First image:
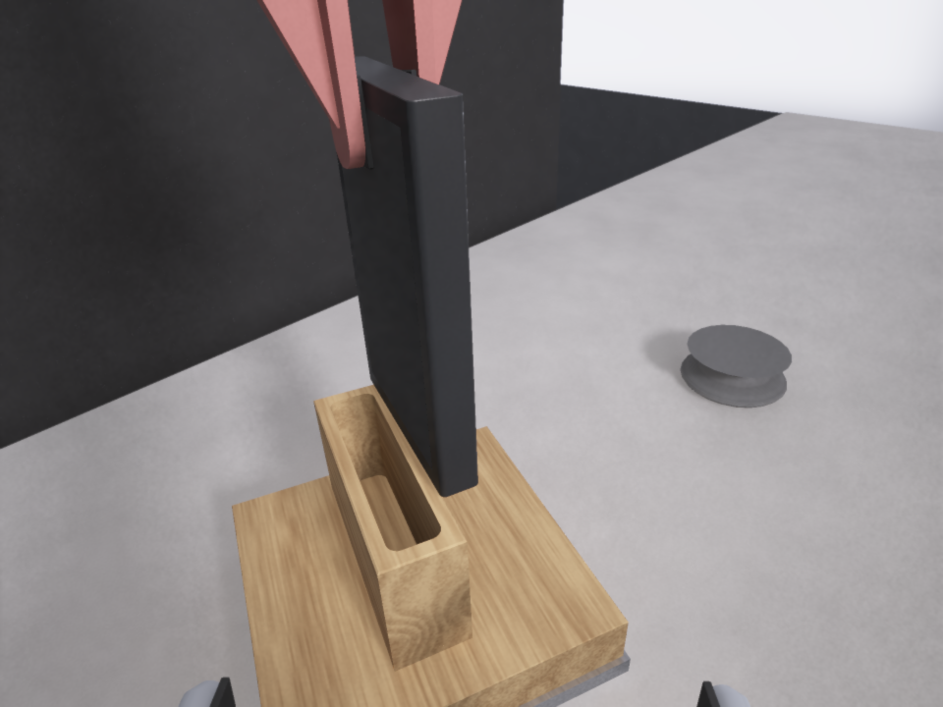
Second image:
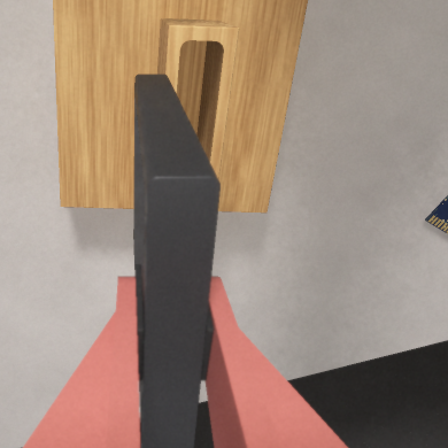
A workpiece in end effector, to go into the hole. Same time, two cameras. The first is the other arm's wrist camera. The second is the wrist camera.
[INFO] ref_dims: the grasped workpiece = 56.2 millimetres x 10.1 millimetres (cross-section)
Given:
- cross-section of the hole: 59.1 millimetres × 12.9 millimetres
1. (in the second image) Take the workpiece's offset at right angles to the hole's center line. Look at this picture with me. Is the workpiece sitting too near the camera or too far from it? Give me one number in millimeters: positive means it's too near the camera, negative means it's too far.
-3.0 mm
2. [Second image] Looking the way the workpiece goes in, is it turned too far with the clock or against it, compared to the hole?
Against it
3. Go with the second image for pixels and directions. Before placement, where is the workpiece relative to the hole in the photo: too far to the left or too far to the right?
It's too far to the left.
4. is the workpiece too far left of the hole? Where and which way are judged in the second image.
yes
